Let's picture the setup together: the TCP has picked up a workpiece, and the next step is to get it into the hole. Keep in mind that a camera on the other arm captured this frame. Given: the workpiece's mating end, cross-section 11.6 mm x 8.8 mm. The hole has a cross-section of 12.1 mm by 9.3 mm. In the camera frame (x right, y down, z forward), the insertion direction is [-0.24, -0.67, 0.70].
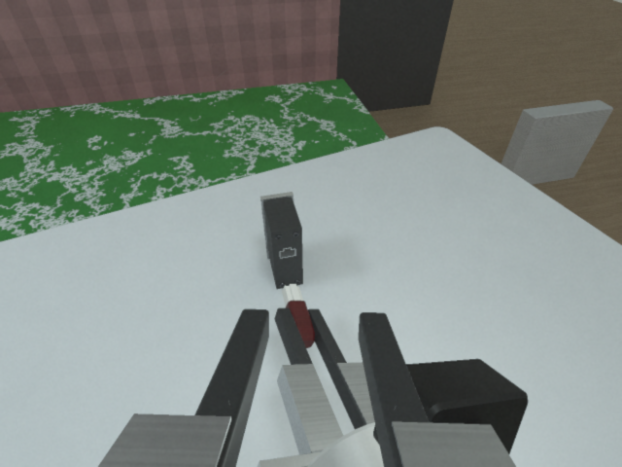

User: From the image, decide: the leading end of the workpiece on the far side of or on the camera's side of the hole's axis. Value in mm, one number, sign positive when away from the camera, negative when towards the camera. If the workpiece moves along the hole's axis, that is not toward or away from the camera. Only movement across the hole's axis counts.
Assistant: -2.7
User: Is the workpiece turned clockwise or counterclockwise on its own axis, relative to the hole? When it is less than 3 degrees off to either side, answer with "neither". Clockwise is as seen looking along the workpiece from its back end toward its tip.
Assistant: clockwise
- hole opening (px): (287, 253)
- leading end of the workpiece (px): (290, 288)
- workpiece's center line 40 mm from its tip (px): (303, 335)
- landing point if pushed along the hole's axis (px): (281, 253)
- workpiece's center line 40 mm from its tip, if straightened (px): (302, 335)
